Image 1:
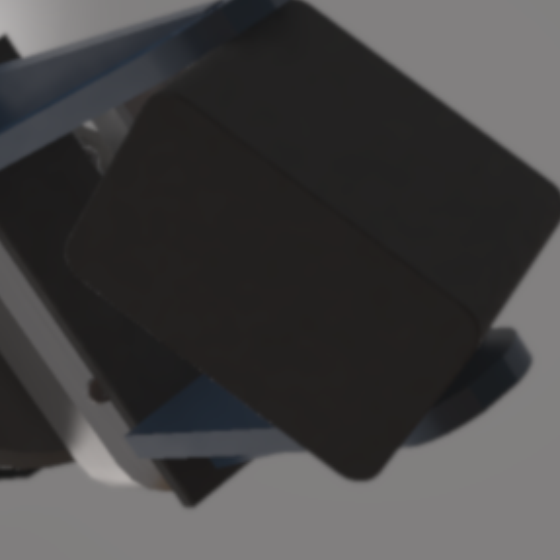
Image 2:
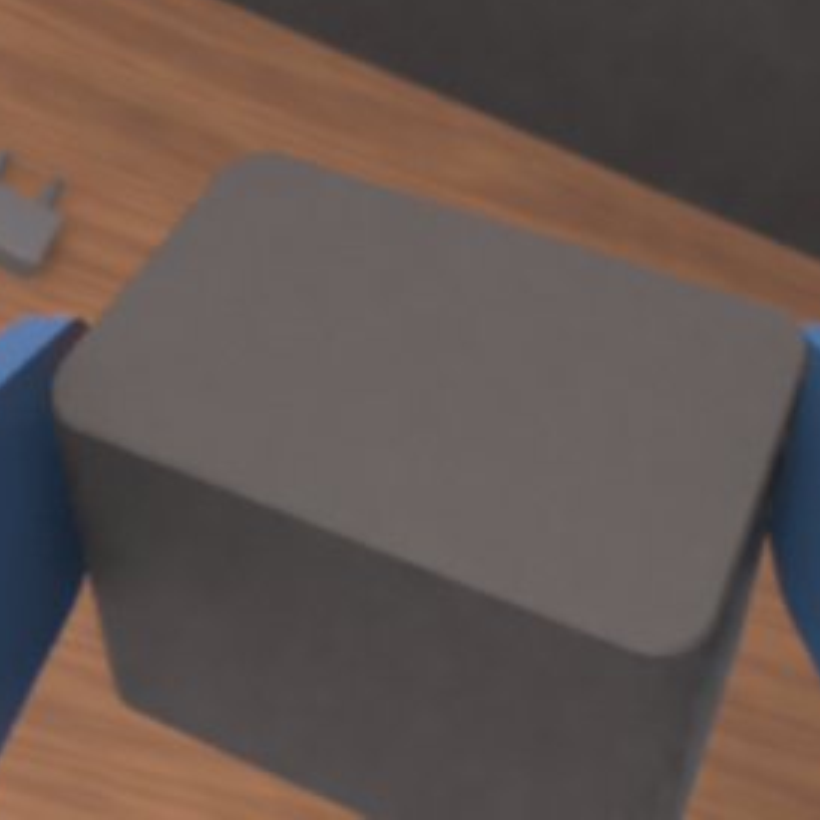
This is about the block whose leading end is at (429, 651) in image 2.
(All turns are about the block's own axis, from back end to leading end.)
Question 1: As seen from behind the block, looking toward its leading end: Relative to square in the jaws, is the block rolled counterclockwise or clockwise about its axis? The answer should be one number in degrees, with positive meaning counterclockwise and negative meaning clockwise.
-24
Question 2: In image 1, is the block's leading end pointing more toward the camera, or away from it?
toward
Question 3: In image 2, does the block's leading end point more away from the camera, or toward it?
away
